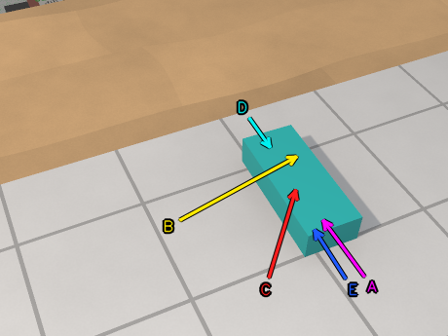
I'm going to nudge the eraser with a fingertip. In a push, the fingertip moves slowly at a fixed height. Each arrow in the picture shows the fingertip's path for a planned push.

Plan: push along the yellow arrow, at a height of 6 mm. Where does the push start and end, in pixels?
From (180, 219) to (296, 157)

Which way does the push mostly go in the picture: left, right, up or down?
right

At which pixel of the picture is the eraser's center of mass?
(297, 186)

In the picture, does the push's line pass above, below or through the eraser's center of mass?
Above it

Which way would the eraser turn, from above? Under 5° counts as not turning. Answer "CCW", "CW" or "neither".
CW
